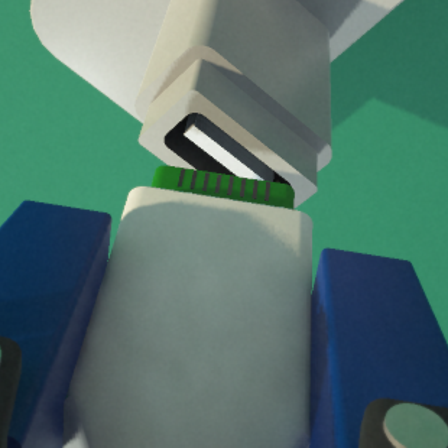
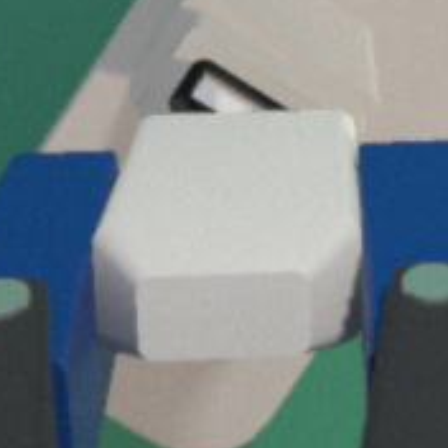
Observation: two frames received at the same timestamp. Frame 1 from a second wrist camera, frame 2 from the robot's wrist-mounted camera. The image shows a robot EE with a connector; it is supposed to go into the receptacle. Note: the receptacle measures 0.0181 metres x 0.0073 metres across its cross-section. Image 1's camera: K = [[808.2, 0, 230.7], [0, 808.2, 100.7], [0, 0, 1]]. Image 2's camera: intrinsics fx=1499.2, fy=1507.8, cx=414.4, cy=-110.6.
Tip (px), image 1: (222, 194)
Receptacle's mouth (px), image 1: (228, 165)
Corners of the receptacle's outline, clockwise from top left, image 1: (158, 140), (194, 108), (297, 188), (259, 217)
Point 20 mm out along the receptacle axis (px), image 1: (211, 274)
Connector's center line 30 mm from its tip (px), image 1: (190, 397)
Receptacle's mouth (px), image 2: (251, 124)
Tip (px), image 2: (250, 142)
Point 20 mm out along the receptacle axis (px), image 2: (241, 190)
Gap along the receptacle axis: 6.0 mm
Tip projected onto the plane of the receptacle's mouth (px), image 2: (253, 124)
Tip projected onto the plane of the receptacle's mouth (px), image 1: (227, 165)
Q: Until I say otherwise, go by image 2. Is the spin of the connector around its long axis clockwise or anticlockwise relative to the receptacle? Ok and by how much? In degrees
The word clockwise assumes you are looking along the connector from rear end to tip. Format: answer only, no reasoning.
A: Anticlockwise, 34.6°
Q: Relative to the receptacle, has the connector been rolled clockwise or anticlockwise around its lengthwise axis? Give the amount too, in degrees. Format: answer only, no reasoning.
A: Anticlockwise, 34.6°
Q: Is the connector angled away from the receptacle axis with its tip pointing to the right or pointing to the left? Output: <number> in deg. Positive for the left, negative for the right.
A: 0.0
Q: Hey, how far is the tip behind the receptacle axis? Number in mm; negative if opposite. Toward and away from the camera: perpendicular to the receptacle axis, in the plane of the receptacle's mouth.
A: 0.0
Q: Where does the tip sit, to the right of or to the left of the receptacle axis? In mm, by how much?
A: Right, 0.1 mm
